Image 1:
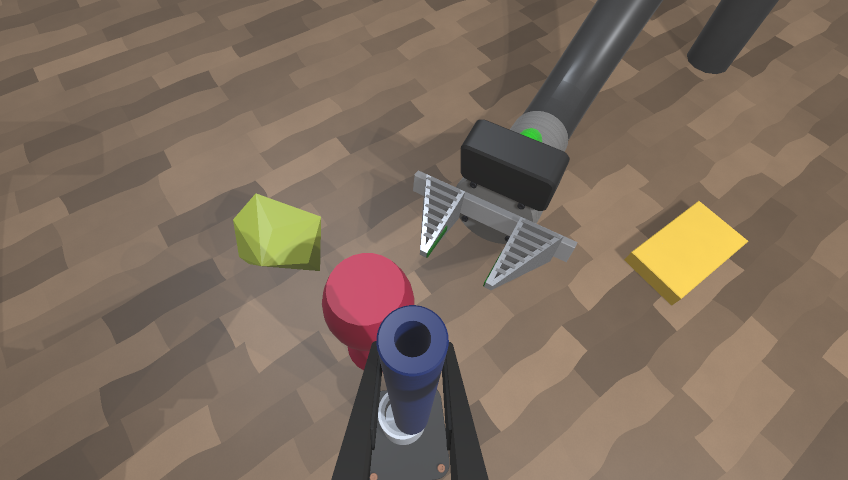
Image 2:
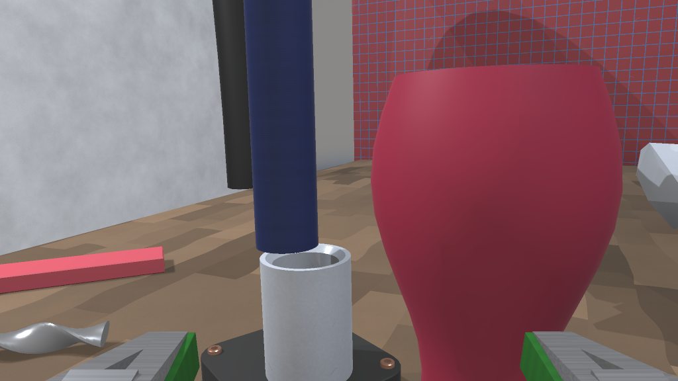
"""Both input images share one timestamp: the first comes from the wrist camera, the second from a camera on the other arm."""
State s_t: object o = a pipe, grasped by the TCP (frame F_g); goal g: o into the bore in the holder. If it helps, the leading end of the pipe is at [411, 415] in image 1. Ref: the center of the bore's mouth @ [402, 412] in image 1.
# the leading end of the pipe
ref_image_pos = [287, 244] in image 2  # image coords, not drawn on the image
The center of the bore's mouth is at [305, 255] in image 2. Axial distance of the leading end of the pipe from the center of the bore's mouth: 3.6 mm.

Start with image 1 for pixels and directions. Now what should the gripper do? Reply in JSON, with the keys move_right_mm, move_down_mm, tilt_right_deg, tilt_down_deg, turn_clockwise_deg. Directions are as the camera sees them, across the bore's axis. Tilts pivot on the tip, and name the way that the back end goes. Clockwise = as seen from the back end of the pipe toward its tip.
{"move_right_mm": -4.7, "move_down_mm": -2.4, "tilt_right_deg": 0, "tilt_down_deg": 0, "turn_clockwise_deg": 0}

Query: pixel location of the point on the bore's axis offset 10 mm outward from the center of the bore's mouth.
[402, 409]

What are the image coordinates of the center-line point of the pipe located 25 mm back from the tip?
[411, 408]

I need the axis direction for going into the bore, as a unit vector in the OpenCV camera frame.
[-0.03, 0.49, 0.87]

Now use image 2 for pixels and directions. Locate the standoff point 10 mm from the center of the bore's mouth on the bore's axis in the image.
[304, 222]

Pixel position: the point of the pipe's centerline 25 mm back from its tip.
[284, 160]

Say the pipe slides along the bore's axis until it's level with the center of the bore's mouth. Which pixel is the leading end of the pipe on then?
[287, 256]

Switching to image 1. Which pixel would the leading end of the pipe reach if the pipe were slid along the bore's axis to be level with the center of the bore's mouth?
[411, 416]

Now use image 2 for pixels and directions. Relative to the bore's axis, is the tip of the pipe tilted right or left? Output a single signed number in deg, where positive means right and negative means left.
0

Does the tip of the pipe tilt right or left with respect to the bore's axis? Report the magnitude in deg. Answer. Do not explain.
0 deg

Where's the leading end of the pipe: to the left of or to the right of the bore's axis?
Left

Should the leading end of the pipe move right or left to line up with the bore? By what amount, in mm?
5.2 mm right

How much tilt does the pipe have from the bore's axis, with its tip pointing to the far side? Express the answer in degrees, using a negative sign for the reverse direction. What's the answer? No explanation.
0
